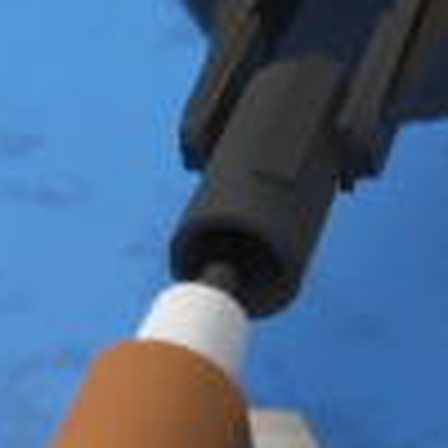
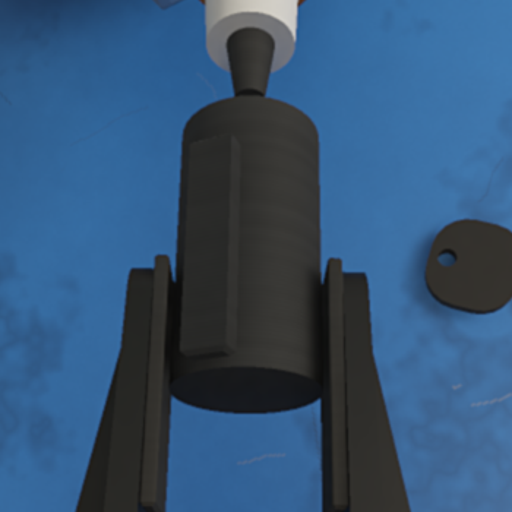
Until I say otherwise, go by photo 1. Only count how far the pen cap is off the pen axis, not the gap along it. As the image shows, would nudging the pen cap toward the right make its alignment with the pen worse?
Yes

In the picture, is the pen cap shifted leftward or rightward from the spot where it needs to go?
It's shifted rightward.

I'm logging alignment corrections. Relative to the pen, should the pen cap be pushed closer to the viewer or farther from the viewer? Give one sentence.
It should be pushed closer to the viewer.

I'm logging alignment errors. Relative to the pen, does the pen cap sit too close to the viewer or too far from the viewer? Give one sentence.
It sits too far from the viewer.
